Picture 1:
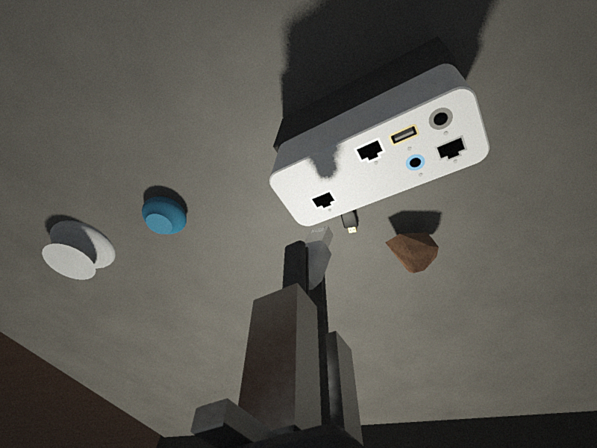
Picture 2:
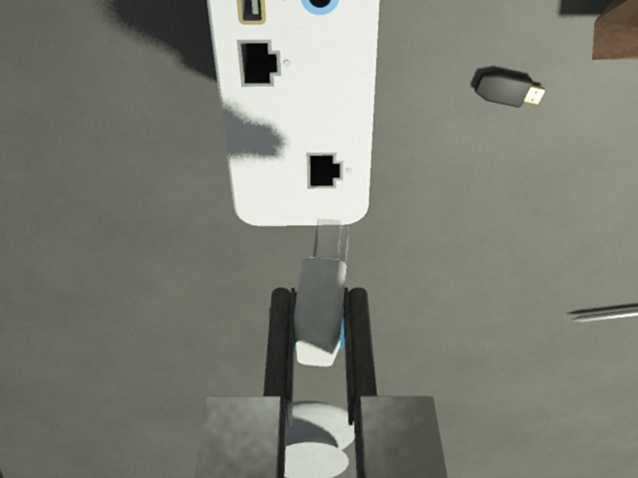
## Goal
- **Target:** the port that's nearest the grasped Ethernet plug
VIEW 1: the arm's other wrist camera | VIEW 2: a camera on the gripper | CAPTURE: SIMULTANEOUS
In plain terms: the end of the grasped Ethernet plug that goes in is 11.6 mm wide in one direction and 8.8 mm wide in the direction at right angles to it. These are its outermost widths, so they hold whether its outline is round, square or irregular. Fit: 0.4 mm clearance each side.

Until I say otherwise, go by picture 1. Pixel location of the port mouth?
(323, 199)
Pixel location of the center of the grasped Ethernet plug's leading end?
(321, 232)
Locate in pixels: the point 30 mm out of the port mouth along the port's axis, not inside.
(320, 232)
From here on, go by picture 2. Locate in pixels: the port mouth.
(321, 170)
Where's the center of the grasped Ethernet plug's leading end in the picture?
(329, 230)
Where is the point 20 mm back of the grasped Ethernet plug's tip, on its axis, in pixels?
(322, 290)
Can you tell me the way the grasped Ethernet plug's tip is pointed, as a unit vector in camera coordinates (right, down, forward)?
[0.10, -0.81, 0.58]
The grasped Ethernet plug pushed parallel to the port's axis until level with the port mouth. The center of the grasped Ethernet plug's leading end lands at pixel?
(327, 171)
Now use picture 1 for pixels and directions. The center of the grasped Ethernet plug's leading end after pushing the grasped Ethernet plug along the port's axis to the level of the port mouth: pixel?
(324, 202)
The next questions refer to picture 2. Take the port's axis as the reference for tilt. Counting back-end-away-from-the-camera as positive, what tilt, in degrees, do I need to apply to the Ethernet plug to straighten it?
-11 degrees
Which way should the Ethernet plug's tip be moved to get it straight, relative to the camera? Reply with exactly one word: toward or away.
away
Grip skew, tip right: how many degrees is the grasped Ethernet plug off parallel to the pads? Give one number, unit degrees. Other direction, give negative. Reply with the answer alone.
6
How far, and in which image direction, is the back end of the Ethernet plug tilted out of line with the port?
7° to the left
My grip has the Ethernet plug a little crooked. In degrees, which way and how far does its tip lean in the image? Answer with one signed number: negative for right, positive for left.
-7°
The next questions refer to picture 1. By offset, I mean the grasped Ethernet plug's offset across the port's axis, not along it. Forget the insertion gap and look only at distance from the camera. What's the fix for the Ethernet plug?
Move it toward the camera.
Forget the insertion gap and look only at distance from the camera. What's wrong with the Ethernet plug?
Too far from the camera.
